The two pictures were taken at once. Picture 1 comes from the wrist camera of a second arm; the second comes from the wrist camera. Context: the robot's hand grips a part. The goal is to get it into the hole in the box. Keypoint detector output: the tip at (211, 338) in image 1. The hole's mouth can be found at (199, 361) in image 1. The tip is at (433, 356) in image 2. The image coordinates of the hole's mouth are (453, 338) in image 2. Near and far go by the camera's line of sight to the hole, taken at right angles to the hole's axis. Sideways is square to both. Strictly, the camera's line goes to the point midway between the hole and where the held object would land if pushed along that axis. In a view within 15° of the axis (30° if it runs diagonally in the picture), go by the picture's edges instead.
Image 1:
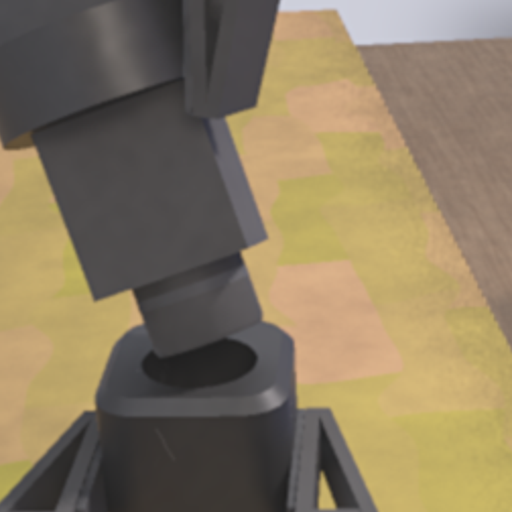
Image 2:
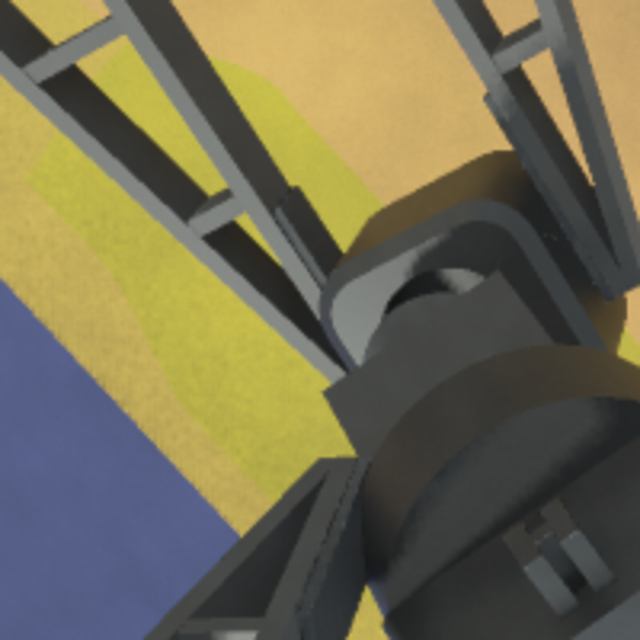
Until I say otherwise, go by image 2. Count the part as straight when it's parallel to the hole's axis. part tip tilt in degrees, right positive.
-26

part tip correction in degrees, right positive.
26

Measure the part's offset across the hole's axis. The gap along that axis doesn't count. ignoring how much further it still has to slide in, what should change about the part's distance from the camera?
make it closer

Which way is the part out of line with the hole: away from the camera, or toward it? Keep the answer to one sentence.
It is out of line away from the camera.

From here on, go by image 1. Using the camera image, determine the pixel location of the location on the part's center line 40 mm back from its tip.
(97, 29)

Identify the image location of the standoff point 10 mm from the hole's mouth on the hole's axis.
(194, 288)

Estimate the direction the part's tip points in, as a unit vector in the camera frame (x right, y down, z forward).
[0.33, 0.93, 0.15]

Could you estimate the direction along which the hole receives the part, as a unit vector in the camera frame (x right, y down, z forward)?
[0.00, 0.88, 0.47]

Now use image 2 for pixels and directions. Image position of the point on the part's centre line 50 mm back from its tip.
(610, 625)

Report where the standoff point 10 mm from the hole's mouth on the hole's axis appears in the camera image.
(436, 374)

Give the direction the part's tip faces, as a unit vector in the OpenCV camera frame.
[-0.44, -0.45, 0.78]

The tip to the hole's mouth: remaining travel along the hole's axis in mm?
3.2 mm

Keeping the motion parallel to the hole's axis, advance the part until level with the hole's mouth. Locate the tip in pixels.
(439, 345)

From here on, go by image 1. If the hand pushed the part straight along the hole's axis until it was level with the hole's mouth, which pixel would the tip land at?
(213, 361)

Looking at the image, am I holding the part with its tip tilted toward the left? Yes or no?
No
